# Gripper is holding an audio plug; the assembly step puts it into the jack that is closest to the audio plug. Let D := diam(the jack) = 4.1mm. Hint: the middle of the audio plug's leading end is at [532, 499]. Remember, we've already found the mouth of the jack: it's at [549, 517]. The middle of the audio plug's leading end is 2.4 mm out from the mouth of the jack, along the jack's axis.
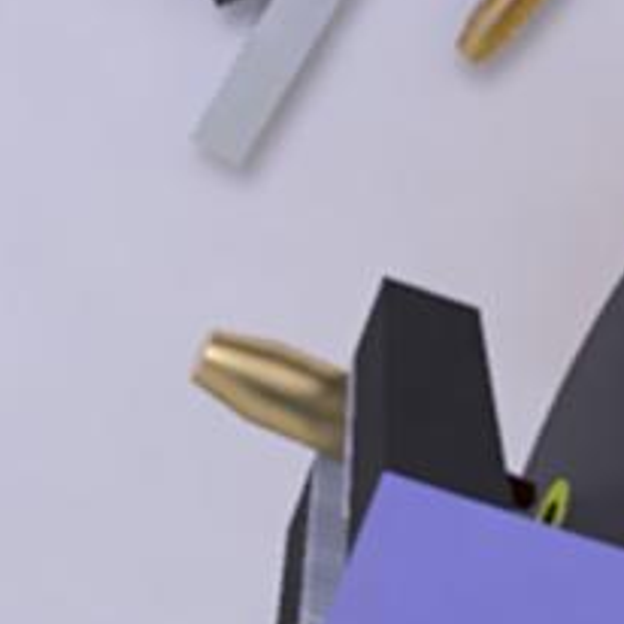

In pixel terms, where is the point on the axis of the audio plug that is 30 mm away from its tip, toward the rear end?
[284, 390]

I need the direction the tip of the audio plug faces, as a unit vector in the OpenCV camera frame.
[0.88, 0.42, 0.21]

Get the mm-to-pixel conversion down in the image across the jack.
9.4

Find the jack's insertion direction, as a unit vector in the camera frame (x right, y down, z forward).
[0.91, 0.41, 0.11]

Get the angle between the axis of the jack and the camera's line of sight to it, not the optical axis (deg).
74°

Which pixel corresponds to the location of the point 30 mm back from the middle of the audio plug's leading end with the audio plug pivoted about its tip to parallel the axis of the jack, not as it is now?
[279, 389]

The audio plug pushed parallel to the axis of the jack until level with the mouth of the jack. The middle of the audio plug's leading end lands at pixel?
[552, 507]

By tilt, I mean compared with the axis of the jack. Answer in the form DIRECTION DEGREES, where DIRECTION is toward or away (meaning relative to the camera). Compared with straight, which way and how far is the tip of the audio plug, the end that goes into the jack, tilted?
away 6

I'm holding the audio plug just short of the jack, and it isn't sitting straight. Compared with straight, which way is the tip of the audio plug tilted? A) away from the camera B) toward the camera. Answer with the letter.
A

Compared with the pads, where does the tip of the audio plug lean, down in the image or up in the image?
down
